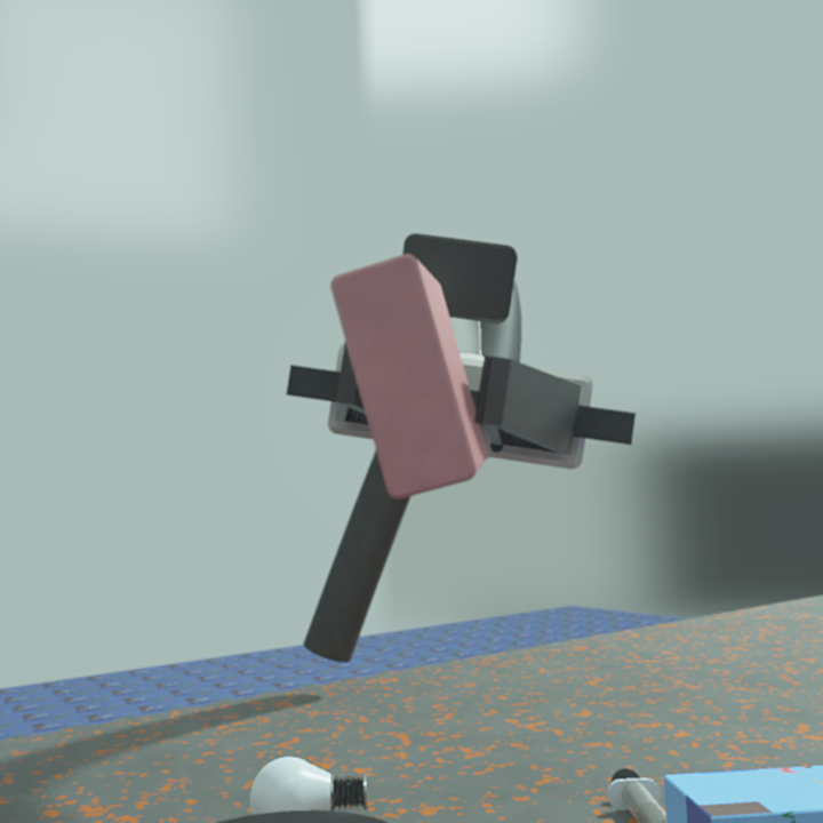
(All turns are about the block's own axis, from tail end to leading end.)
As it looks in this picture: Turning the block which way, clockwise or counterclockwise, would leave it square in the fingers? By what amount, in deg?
clockwise, 24°

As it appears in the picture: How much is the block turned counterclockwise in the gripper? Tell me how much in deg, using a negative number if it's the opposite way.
+24

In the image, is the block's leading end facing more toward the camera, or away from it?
toward
